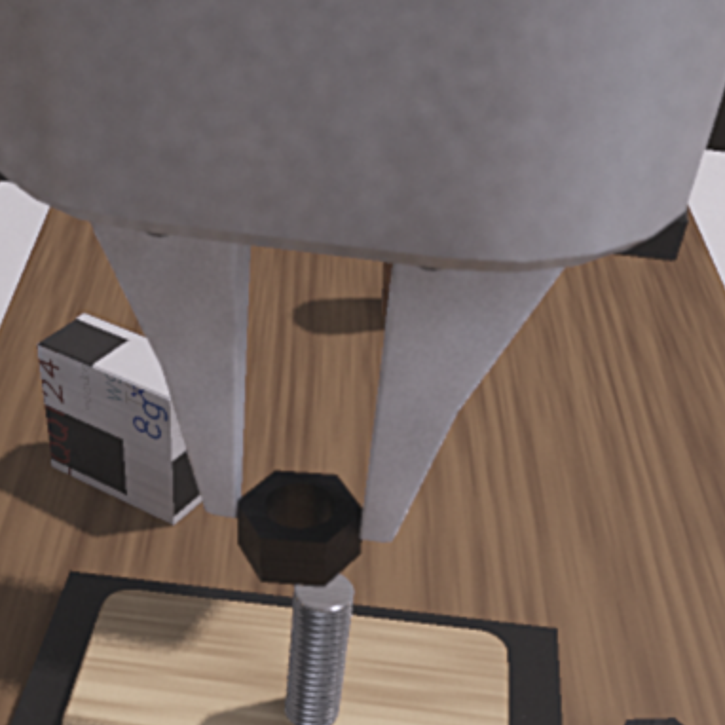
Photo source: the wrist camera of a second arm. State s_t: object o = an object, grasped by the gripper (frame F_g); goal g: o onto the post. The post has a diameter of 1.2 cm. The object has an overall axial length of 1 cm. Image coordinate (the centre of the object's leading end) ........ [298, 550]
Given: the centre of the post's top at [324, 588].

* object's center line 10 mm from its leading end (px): [299, 506]
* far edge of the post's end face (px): [325, 569]
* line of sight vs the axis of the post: 47 degrees

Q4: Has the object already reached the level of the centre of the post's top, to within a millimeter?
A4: no
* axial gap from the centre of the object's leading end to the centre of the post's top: 15.8 mm
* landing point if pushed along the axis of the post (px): [294, 614]
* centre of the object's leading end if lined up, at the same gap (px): [330, 525]

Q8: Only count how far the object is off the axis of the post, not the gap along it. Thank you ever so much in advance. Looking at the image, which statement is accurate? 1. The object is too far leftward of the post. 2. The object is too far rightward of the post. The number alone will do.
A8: 1

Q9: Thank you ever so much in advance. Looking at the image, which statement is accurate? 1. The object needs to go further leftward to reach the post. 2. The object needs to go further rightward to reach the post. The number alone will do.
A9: 2

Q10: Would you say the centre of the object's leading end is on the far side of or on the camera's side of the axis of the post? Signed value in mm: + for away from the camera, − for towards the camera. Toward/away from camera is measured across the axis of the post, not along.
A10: -7.7

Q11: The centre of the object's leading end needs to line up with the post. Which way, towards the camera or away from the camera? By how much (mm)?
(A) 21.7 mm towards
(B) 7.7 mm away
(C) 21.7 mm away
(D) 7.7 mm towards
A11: B

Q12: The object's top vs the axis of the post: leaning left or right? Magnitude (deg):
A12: left, 2 degrees

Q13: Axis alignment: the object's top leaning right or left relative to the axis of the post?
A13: left
